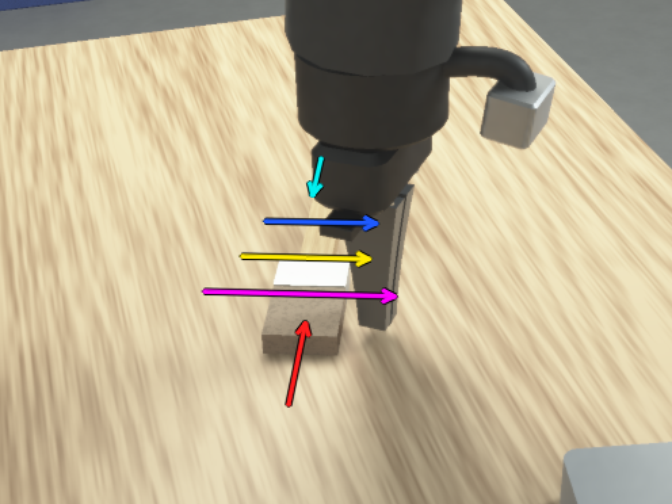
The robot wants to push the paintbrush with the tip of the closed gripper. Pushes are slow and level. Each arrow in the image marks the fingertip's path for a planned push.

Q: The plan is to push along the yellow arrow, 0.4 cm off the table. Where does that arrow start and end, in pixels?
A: From (242, 256) to (368, 259)

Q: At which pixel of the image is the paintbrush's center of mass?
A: (315, 269)

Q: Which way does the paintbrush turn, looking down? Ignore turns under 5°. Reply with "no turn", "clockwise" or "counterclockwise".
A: clockwise
